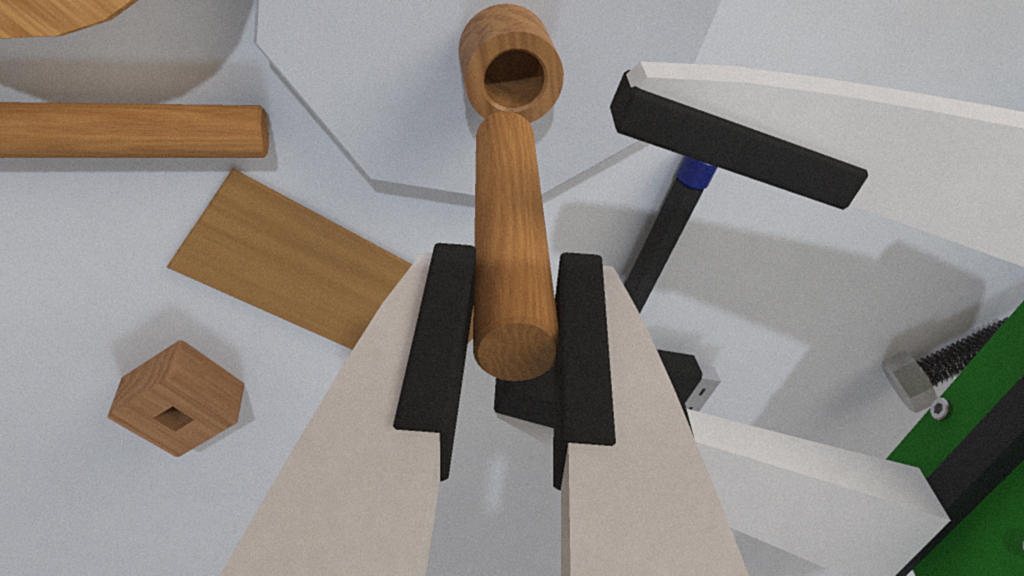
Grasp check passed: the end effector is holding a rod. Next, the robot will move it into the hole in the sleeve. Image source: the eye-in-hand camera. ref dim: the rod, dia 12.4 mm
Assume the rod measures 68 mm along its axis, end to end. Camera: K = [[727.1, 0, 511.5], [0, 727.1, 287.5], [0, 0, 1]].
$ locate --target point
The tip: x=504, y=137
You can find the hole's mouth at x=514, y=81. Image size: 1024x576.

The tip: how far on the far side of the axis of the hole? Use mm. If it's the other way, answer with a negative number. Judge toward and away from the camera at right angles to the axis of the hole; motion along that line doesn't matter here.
9.8
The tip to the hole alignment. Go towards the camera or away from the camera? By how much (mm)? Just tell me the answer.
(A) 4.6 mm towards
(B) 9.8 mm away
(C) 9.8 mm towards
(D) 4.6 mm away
C
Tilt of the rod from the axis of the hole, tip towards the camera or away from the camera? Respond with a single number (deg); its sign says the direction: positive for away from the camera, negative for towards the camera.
4
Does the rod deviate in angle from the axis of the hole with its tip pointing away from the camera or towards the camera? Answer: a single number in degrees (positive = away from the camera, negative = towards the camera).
4
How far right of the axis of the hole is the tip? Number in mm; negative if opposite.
-5.5
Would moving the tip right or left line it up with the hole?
Right
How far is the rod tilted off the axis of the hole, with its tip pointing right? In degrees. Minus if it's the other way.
5
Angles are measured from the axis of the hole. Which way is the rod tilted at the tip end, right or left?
Right
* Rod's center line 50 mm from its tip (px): x=512, y=276
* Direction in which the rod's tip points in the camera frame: [-0.03, -0.61, 0.79]
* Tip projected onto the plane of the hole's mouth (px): x=502, y=129
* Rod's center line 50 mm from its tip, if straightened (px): x=546, y=284
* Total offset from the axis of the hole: 11.2 mm
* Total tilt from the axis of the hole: 7°
